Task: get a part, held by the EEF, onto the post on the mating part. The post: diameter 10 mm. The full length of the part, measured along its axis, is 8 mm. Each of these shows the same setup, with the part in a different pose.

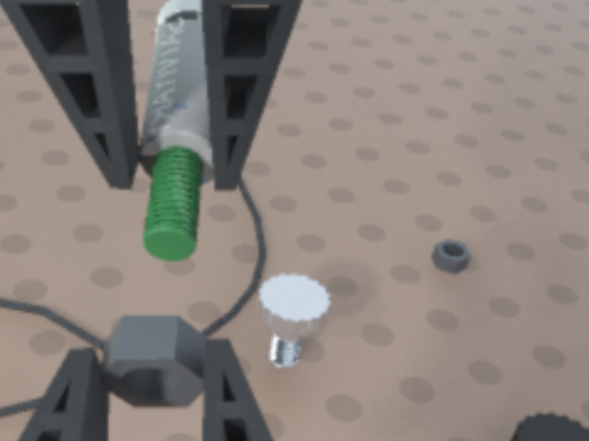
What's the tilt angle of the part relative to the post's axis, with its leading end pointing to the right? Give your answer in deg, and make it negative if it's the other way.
0.0

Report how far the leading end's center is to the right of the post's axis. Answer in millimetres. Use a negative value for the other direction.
0

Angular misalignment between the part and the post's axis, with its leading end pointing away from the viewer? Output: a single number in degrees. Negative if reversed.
0.0

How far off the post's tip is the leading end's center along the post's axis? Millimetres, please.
21 mm

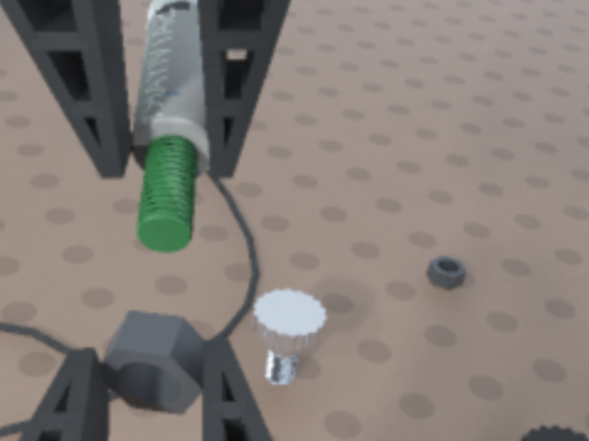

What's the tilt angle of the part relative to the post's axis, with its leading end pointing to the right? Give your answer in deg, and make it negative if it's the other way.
11.9

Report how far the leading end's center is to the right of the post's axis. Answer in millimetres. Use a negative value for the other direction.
2

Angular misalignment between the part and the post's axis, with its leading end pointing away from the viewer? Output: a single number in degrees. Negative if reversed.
2.0

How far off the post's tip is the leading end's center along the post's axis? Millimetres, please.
17 mm

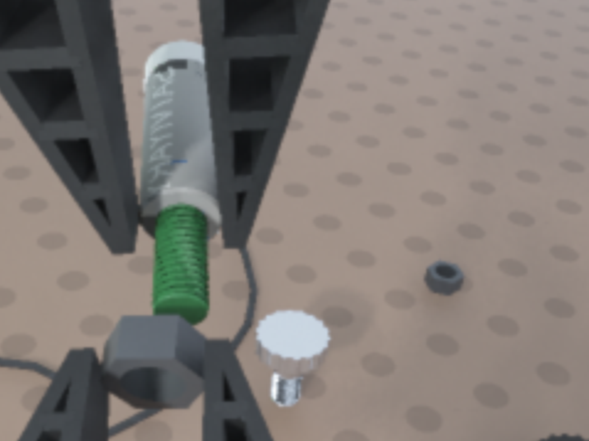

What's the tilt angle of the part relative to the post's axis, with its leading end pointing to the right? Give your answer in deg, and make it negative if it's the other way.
4.2

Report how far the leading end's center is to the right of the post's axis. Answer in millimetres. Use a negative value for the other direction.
-4

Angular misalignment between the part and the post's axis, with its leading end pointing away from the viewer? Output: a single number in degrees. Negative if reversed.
-0.8

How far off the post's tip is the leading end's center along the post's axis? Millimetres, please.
5 mm

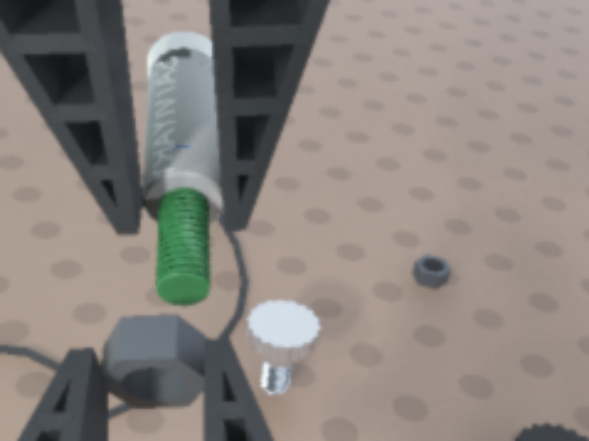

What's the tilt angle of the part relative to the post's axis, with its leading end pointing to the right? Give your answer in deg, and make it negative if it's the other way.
1.3

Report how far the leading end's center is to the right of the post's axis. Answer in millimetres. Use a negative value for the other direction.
-4

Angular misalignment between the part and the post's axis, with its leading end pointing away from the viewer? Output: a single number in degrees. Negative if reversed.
-1.2

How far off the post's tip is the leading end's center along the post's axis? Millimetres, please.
11 mm

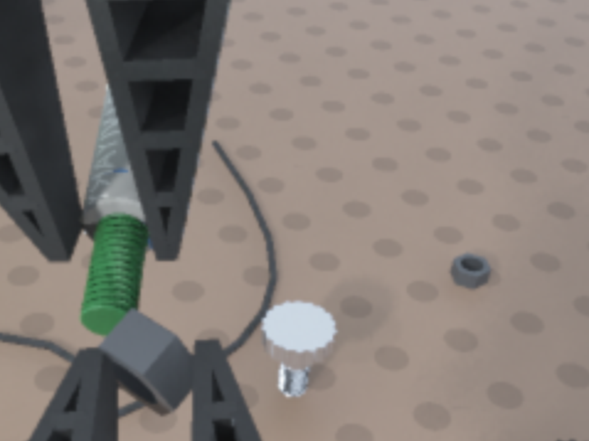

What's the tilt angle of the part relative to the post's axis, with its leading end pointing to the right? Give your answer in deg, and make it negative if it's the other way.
31.7

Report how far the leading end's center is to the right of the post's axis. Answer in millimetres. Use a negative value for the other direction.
10

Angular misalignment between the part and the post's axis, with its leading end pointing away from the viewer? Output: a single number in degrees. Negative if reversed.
-13.6

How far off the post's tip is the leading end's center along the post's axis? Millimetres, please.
5 mm

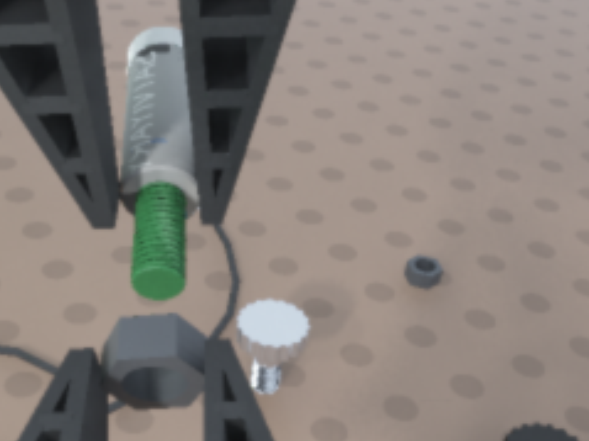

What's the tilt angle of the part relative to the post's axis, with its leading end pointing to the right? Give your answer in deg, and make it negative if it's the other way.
0.0

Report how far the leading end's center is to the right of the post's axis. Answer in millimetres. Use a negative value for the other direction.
0

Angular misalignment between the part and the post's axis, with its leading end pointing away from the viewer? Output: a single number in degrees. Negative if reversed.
0.0

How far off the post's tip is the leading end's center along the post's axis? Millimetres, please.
12 mm

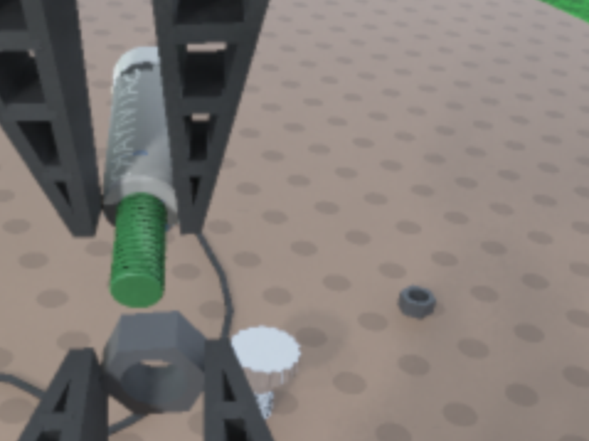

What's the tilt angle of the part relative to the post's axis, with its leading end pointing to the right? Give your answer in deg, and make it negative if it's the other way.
1.3

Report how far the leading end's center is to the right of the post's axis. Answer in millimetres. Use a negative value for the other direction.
4

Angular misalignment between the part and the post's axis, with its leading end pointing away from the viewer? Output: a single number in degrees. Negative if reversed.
6.0

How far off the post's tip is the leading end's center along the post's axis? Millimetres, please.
12 mm

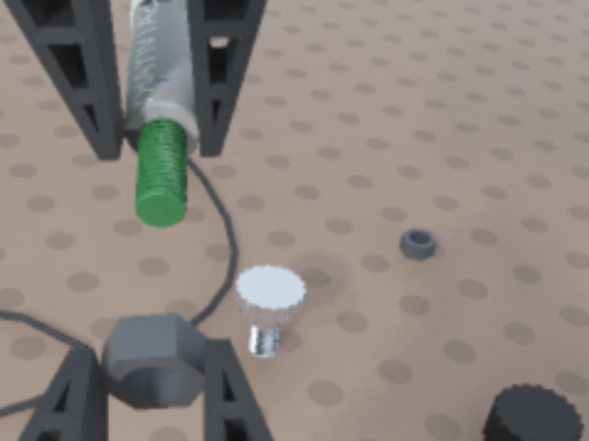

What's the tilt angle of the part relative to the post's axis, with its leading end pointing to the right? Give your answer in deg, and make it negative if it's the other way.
0.0

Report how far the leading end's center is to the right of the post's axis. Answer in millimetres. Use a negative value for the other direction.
0

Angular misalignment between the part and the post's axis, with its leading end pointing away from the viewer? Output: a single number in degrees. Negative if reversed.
0.1

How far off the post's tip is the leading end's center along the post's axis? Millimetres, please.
30 mm
